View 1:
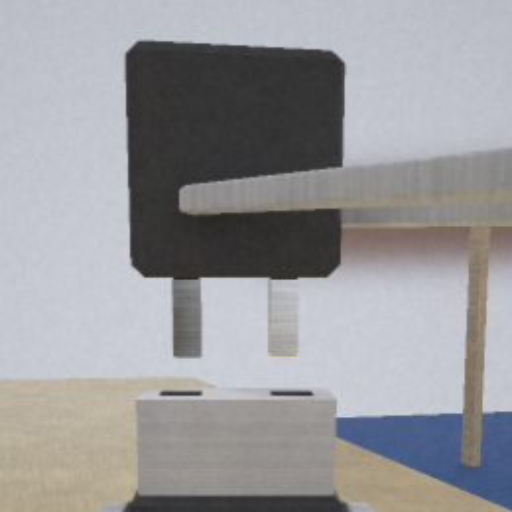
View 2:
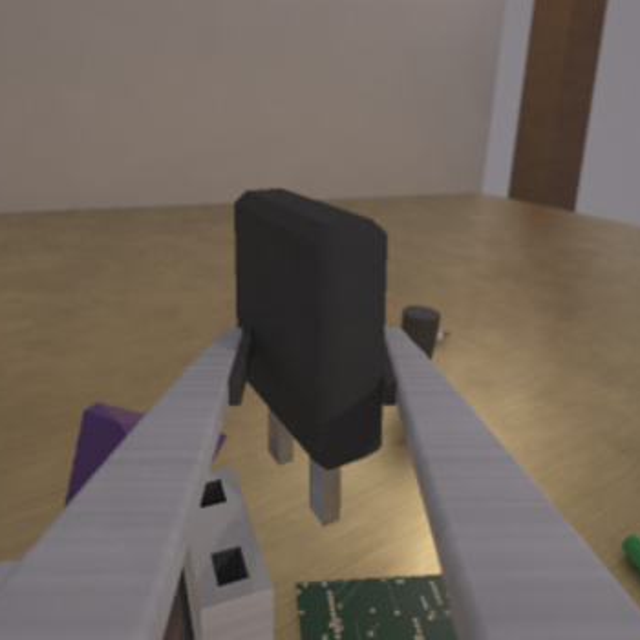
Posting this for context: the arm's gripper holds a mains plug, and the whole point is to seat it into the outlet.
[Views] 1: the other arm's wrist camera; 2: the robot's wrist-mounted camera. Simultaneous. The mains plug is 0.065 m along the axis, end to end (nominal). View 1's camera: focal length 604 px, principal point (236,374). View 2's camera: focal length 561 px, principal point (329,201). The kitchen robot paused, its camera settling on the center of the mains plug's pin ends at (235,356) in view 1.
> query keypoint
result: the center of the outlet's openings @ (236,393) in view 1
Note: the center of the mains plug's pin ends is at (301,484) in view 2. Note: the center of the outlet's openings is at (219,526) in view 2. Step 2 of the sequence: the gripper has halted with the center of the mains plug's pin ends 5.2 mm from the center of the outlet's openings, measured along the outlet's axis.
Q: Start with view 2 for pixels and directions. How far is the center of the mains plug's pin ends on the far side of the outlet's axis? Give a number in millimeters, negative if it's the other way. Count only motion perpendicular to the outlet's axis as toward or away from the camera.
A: 5
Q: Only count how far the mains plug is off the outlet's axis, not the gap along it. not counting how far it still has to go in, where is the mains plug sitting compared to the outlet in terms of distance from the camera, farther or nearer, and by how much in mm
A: farther, 5 mm
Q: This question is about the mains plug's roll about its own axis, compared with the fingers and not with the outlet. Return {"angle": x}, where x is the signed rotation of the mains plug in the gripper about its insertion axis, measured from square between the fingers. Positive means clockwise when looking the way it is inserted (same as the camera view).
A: {"angle": -28}
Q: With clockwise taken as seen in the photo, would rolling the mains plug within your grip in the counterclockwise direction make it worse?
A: Yes
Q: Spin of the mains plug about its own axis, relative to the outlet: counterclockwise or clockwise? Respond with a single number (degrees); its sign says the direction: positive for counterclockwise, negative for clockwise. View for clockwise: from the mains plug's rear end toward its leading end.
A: 8
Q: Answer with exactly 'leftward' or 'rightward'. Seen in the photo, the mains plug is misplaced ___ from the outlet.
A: rightward
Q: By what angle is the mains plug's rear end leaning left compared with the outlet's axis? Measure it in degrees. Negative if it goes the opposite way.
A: 0
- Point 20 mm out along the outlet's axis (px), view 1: (236,291)
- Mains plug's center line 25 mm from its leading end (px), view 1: (235,244)
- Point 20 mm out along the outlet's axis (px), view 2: (217,442)
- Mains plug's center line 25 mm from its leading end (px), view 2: (301,382)
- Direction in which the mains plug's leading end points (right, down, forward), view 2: [-0.01, 0.98, 0.18]
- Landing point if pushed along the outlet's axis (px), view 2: (300,504)
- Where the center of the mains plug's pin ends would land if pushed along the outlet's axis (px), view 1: (235,378)
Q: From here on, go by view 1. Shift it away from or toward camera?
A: Toward
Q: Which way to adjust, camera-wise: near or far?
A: Near.
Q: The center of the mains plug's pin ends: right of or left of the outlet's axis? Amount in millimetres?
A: 0 mm
